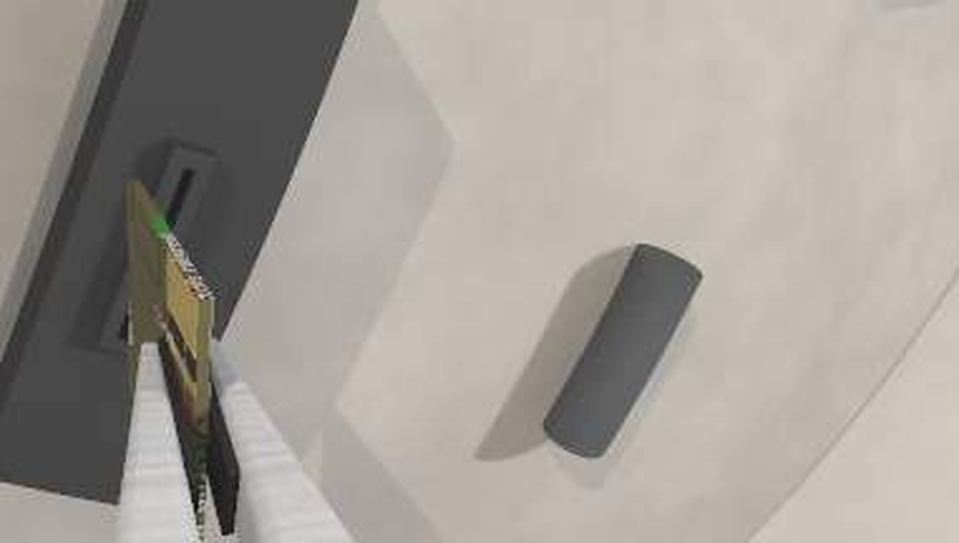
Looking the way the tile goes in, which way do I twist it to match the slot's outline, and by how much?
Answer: Clockwise, 19°
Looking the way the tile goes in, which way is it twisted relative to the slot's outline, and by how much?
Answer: Counterclockwise, 19°
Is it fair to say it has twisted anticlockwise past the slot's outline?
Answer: Yes
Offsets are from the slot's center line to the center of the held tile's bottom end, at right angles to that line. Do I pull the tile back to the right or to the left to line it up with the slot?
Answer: right
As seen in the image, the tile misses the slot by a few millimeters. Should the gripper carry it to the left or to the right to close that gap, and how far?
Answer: To the right, 5 mm
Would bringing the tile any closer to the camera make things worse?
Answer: Yes
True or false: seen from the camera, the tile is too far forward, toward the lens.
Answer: True
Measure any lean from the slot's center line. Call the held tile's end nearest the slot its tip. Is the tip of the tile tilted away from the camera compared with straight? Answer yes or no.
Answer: yes
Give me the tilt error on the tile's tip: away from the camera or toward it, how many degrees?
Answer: Away from the camera, 7°
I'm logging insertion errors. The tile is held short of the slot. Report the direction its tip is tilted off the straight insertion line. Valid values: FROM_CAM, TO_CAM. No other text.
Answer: FROM_CAM
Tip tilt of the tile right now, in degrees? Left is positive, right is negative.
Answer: +5°
